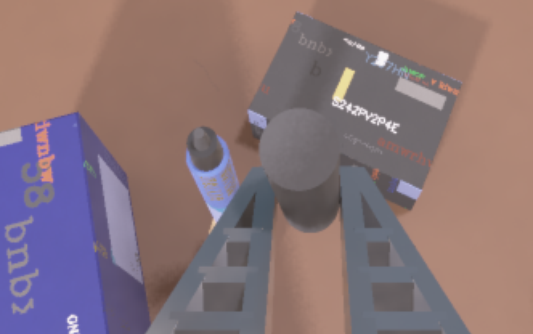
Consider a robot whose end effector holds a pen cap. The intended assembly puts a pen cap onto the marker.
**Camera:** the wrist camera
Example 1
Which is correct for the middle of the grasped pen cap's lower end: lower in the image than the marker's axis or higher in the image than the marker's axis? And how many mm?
Lower, 11.6 mm

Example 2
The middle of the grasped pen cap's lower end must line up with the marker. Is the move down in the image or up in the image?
Up

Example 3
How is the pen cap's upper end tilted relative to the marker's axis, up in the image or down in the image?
Down

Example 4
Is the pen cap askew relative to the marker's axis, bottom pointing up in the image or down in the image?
Up

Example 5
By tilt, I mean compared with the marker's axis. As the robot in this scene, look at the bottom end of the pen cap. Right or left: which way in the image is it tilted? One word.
right
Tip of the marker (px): [198, 133]
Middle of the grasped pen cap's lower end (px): [310, 202]
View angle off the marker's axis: 16°

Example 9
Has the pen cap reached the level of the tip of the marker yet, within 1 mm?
Yes
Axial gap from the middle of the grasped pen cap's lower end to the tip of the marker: 0.4 mm
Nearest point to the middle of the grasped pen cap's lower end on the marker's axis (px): [198, 132]
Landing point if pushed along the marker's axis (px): [310, 202]
